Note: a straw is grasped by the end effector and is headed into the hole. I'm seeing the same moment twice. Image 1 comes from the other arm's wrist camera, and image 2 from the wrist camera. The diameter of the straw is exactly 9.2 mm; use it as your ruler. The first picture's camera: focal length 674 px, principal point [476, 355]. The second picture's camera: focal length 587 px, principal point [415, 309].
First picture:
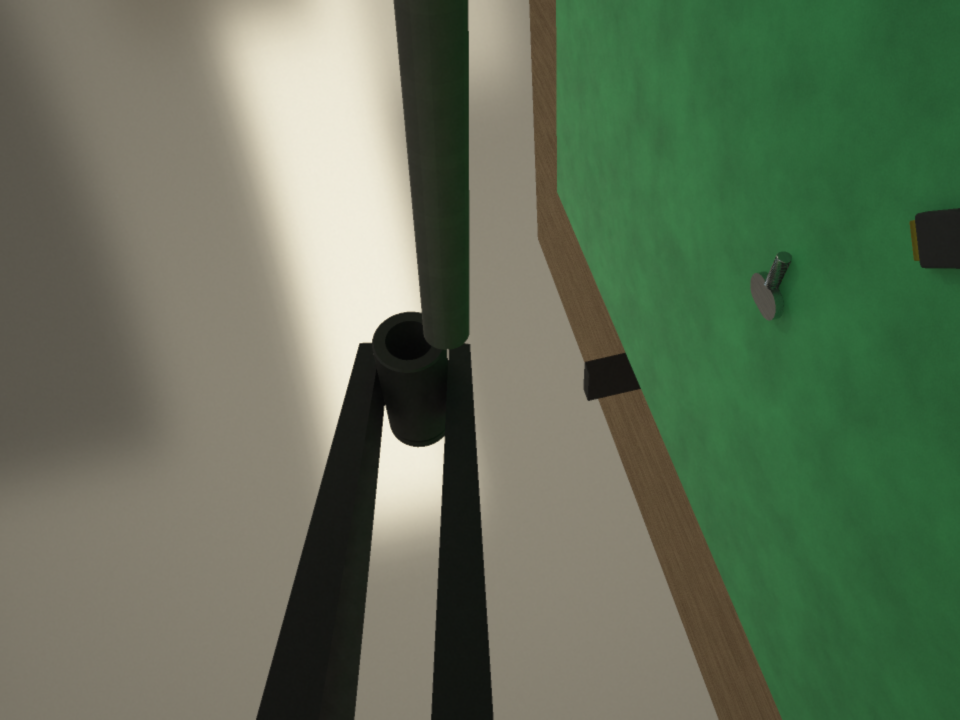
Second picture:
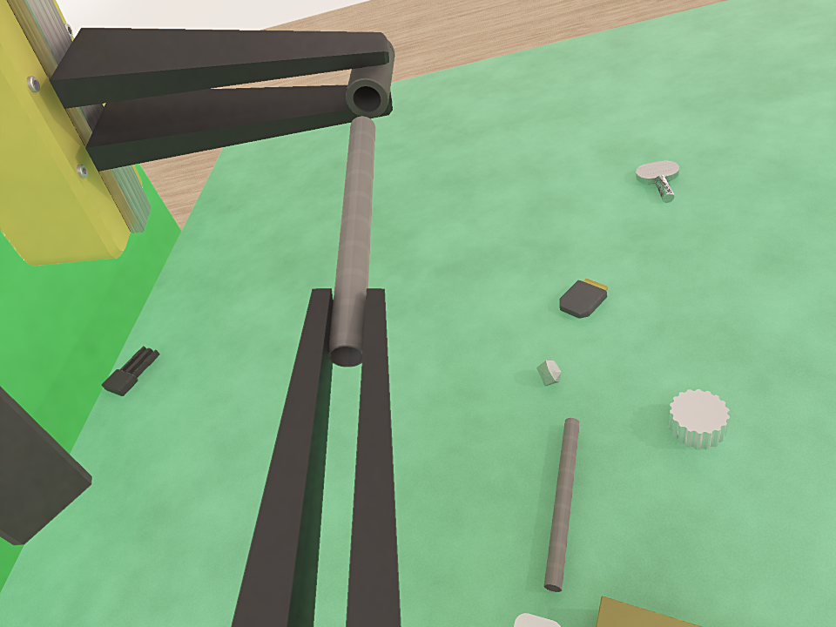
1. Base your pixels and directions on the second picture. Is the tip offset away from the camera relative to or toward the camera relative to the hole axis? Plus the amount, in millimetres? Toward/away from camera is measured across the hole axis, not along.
Away, 8 mm
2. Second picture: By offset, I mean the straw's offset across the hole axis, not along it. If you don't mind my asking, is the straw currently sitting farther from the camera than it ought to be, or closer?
farther
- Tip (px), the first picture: [446, 331]
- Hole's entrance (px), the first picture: [409, 340]
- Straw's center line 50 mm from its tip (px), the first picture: [436, 104]
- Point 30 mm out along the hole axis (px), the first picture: [394, 239]
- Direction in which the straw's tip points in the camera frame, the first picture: [-0.01, 0.60, 0.80]
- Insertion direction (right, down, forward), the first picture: [0.00, 0.55, 0.83]
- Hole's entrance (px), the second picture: [367, 99]
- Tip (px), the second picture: [363, 127]
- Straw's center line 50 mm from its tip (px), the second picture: [356, 218]
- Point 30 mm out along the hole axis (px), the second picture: [358, 147]
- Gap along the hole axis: 6 mm
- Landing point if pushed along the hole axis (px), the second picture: [364, 119]
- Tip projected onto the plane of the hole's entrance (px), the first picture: [447, 347]
